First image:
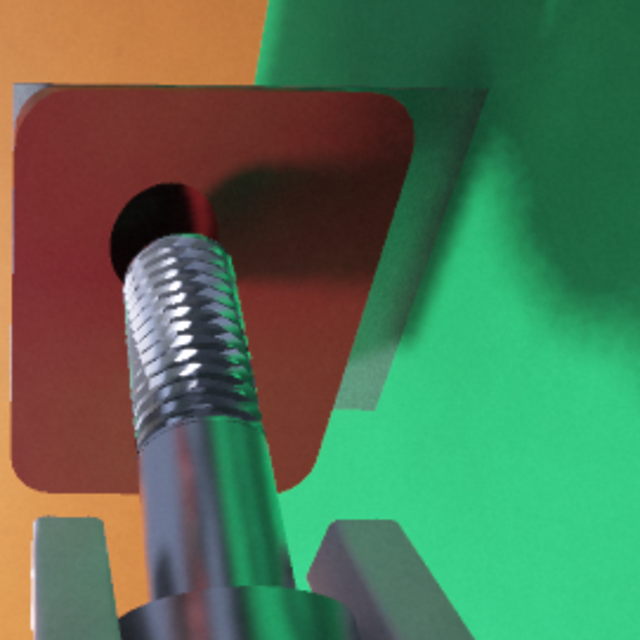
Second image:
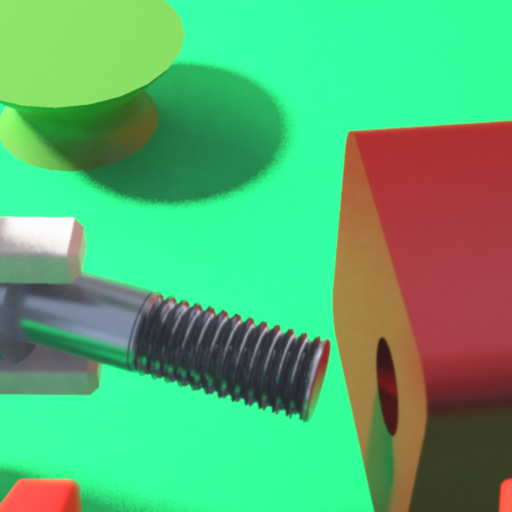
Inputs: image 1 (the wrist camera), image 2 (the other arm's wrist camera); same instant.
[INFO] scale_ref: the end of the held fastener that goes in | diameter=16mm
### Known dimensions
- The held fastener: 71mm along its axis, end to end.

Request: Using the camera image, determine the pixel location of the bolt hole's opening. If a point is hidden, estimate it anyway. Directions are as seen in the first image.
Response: (163, 243)

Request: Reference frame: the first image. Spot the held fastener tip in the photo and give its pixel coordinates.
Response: (176, 277)

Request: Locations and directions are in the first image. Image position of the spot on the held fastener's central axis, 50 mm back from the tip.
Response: (217, 580)

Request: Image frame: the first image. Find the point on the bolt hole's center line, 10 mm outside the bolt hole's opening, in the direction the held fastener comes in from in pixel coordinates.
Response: (176, 257)

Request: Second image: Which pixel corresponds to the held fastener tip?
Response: (319, 381)

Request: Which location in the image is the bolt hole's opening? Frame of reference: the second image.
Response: (386, 386)

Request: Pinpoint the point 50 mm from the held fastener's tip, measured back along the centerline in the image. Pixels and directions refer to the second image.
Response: (63, 309)

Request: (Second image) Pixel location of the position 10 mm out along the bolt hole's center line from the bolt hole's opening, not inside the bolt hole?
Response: (331, 391)

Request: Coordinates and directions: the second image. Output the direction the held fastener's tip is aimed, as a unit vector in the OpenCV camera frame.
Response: [0.96, 0.24, -0.17]

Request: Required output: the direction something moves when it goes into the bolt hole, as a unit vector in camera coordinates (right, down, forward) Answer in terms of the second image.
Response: [0.99, -0.07, 0.12]

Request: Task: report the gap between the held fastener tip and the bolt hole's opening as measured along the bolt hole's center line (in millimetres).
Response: 11.8 mm

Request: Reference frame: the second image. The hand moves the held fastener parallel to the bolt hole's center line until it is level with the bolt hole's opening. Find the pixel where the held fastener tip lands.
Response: (384, 375)

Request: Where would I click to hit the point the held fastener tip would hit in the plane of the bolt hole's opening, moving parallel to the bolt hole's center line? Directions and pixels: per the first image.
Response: (161, 259)

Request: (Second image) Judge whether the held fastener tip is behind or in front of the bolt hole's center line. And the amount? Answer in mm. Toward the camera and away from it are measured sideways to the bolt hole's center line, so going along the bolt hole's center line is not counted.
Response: behind, 1.5 mm

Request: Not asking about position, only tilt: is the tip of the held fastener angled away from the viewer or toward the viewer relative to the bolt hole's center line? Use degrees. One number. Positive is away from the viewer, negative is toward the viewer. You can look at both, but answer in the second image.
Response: -13.8

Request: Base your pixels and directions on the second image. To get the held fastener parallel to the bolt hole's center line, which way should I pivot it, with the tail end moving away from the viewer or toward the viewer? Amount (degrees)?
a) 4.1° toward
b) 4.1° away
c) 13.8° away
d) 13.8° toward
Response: d

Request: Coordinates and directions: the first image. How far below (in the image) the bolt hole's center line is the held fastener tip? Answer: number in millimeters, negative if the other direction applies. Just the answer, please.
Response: 2.5

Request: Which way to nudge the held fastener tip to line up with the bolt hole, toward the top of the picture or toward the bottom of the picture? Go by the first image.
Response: up

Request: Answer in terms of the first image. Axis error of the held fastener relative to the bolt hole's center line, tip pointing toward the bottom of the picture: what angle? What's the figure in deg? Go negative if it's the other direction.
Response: -24.7

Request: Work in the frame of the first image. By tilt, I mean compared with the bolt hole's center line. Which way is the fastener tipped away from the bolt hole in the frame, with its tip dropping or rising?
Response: rising
